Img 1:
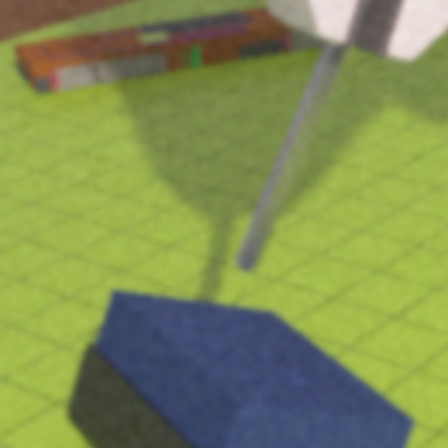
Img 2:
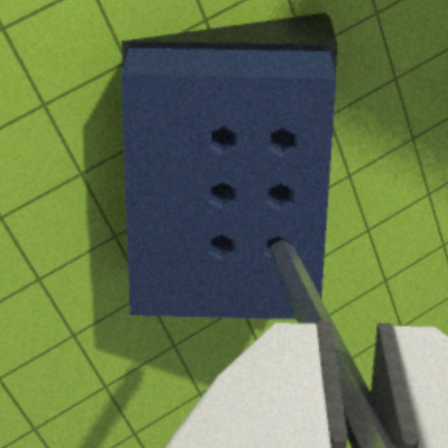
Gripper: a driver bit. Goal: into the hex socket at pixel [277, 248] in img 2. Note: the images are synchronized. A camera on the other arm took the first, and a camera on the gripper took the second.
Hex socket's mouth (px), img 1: (190, 326)
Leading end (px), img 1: (245, 266)
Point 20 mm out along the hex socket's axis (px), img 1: (222, 222)
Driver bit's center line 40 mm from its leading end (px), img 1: (332, 64)
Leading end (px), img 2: (281, 252)
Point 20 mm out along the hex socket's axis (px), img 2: (282, 322)
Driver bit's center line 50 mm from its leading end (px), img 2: (353, 403)
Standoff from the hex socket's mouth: 15.7 mm
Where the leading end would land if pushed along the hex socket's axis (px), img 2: (277, 199)
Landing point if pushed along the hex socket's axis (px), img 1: (218, 350)
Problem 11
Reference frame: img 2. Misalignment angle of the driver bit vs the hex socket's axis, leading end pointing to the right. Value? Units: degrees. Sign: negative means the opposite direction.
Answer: -7
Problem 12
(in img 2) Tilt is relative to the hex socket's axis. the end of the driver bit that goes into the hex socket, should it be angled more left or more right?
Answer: right
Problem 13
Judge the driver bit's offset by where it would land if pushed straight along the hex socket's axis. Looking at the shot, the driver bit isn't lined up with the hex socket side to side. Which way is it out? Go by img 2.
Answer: Right
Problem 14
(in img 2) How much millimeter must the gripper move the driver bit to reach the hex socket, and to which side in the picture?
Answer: 0.6 mm to the left
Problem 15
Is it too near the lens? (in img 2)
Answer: Yes
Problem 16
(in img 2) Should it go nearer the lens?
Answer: No
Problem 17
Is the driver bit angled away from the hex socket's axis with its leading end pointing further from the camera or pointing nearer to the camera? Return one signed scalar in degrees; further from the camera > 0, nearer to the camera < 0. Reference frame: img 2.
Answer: 17
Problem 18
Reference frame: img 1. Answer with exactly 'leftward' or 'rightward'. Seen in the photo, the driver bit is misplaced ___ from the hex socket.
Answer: rightward
